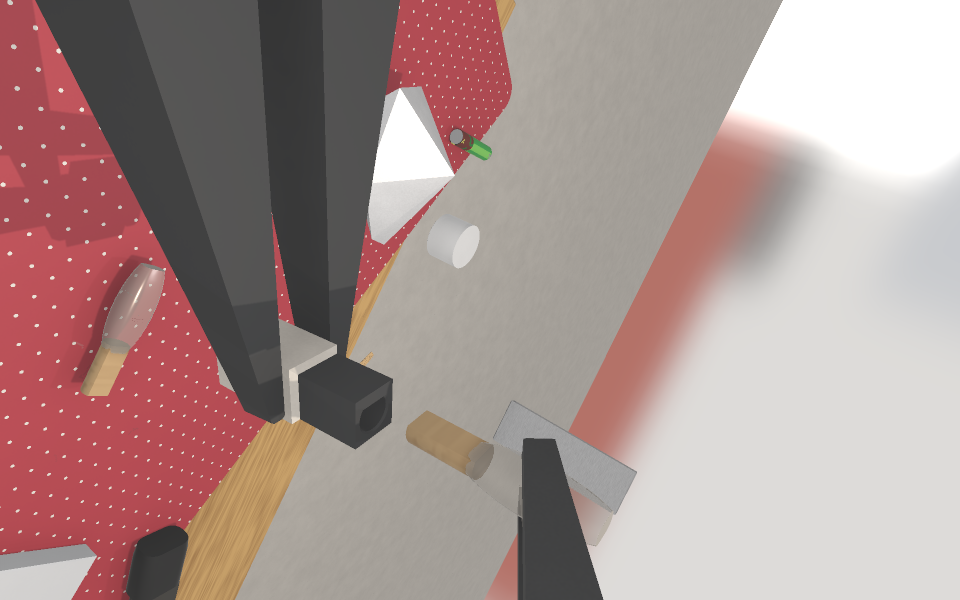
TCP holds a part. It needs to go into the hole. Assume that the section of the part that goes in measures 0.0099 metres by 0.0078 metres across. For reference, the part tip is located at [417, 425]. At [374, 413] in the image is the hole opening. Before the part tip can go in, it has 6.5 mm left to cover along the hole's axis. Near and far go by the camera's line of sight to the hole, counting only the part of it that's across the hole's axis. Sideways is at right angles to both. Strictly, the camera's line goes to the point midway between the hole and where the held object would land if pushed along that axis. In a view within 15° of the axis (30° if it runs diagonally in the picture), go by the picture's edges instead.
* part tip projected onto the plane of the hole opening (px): [398, 416]

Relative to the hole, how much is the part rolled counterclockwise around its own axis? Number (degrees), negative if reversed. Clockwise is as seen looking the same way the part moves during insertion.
4

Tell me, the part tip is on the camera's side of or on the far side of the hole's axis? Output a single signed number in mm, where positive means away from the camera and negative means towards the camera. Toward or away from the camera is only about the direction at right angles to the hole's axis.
12

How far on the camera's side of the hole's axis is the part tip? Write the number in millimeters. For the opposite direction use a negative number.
-12

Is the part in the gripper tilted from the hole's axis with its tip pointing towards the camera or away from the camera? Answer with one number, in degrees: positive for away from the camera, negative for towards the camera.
1

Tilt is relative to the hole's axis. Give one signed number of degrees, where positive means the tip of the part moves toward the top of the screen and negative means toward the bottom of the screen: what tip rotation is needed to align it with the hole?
-2

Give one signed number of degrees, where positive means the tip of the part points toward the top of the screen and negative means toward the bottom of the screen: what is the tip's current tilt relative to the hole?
2
